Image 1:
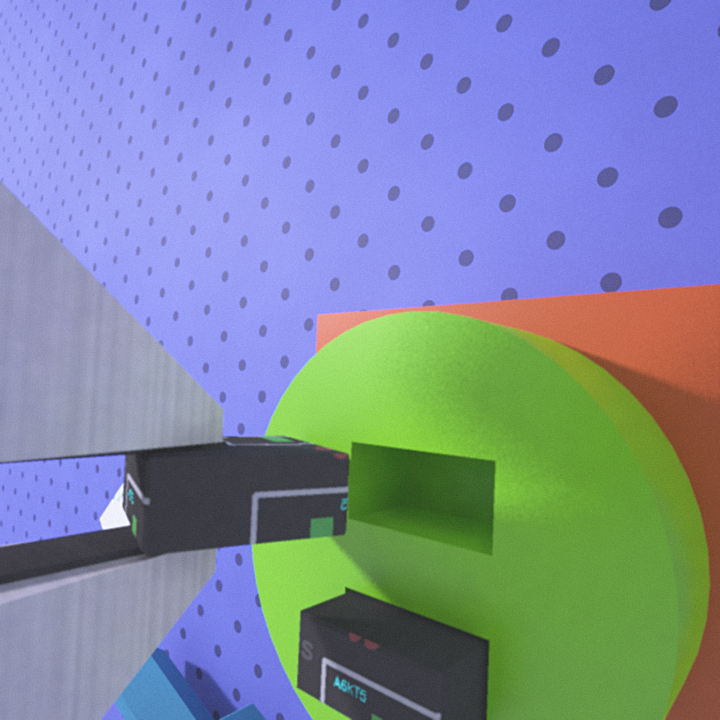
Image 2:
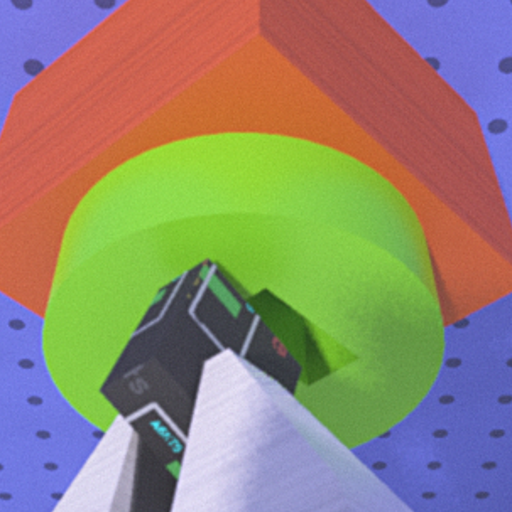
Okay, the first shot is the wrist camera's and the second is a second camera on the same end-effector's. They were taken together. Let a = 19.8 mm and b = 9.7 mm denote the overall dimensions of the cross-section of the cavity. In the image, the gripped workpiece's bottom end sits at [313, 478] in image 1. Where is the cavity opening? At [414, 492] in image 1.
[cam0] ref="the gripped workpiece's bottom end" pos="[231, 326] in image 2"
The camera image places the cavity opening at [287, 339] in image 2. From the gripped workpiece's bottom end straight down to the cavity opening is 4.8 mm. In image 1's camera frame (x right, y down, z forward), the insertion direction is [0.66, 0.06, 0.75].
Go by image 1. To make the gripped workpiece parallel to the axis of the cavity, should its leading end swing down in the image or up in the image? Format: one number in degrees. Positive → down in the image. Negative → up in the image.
-5
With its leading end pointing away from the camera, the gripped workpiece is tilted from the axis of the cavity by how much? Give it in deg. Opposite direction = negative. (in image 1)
-20
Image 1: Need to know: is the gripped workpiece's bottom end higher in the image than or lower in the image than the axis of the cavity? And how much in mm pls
Higher, 3.5 mm
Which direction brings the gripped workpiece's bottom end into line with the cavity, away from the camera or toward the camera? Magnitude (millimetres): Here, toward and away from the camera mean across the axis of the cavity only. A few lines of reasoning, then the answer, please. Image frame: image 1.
Image 1: leading end at [313, 478], cavity at [414, 492]
Image 2: leading end at [231, 326], cavity at [287, 339]
Let g be the gap along the axis, d the offset away from image 1's camera, and s the offset downward in image 1
s ≈ -3.5 mm
In image 1 it looks 11.6 mm out along the axis: 0.59 g + 0.81 d + 0.04 s = 11.6
In image 2 it looks -1.8 mm out along the axis: 0.79 g - 0.35 d + 0.51 s = -1.8
Solving: g = 4.8 mm, d = 11.0 mm
Answer: Toward, 11.0 mm
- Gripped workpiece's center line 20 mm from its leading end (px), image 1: [138, 487]
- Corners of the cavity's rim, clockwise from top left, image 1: [351, 441], [495, 460], [492, 556], [348, 518]
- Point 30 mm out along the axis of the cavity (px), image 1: [177, 541]
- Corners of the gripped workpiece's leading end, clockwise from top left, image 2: [160, 286], [209, 255], [303, 365], [252, 393]
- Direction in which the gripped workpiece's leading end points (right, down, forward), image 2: [0.24, -0.33, 0.91]
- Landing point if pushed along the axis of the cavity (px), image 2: [232, 296]
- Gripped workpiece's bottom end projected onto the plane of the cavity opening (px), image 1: [340, 475]
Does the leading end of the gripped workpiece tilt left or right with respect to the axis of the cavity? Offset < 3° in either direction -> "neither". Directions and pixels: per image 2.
Right
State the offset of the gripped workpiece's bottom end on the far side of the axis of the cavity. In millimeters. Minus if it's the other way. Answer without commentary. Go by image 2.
-8.8
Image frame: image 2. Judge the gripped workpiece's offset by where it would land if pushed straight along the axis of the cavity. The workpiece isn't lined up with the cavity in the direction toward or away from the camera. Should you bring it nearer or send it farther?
Farther
